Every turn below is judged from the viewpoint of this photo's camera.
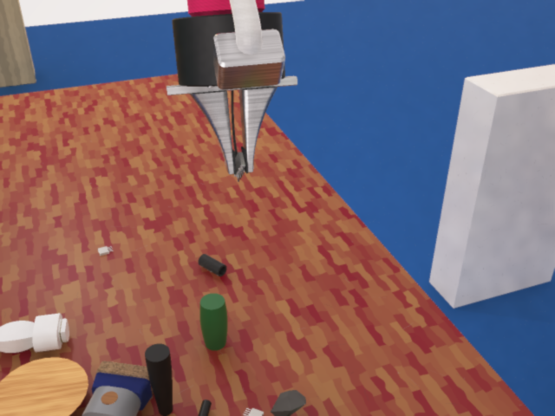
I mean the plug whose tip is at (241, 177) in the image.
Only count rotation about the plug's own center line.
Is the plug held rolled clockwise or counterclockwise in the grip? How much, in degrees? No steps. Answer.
Clockwise, 20°

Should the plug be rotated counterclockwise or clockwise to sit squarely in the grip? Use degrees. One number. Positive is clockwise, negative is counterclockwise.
-20
